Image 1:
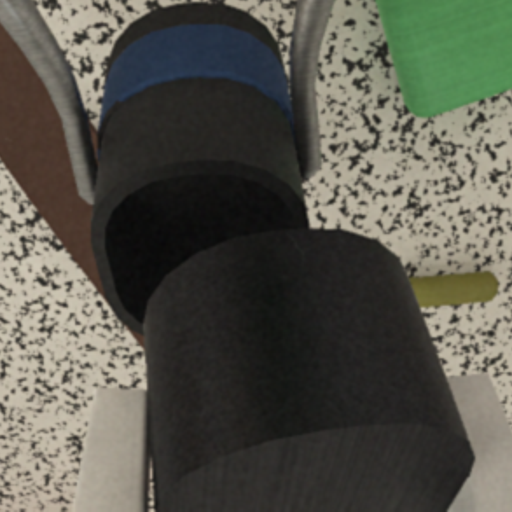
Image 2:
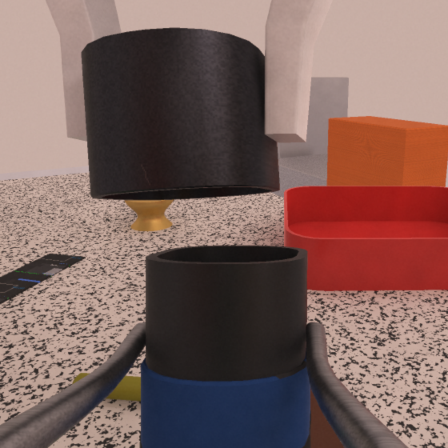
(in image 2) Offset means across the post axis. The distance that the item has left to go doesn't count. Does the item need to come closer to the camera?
Yes.
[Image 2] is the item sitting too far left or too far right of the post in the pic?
too far left
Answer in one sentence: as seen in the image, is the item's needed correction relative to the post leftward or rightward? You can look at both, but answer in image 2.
Its needed correction is rightward.
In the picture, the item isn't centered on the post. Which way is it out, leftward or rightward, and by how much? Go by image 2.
Leftward, 9.7 mm
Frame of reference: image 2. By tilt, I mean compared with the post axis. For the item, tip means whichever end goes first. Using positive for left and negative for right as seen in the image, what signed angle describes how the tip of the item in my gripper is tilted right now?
-4°
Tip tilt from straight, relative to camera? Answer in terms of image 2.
2° toward the camera.
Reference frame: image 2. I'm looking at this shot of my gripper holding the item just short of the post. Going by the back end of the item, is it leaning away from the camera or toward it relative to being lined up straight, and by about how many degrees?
Away from the camera, 2°
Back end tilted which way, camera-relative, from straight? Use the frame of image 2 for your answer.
Away from the camera.
